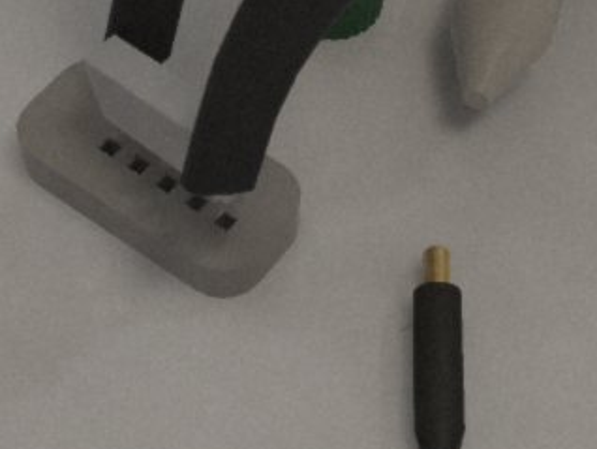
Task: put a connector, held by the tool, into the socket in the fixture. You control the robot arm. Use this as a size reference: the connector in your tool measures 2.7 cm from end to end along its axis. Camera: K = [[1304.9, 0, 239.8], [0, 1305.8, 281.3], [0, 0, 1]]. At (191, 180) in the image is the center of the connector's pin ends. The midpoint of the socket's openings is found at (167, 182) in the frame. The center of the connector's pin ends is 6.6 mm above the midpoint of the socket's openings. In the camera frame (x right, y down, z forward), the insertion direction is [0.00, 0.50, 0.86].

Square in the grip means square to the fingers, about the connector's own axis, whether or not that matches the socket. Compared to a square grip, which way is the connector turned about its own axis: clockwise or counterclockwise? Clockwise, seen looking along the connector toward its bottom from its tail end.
Counterclockwise
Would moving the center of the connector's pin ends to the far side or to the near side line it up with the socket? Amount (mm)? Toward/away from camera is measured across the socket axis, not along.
4 mm to the far side
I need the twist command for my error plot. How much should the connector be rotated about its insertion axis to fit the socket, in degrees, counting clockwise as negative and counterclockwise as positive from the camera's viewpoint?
10.5°
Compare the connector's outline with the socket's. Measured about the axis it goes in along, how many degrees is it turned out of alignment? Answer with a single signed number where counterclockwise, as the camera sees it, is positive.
-10.5 degrees
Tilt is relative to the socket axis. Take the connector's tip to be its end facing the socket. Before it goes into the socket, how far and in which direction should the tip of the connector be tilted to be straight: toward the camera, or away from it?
10.9° away from the camera
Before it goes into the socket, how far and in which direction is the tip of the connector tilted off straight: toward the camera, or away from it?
10.9° toward the camera
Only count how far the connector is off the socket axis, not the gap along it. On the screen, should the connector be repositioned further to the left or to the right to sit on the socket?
It should be repositioned further to the left.
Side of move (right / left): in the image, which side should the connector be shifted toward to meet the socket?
Left
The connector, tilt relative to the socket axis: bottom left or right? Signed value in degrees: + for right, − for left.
11.3
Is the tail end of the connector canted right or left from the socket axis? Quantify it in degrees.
11.3° left
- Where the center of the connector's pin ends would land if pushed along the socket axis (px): (192, 197)
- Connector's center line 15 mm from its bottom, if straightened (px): (188, 137)
